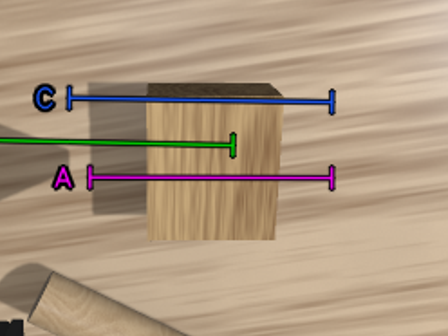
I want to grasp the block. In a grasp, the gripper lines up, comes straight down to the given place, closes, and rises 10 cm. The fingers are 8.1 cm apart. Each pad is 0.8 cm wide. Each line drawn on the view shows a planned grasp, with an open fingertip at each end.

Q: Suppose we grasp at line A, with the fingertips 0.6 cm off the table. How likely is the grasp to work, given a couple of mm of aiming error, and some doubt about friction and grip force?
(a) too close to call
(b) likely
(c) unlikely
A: b
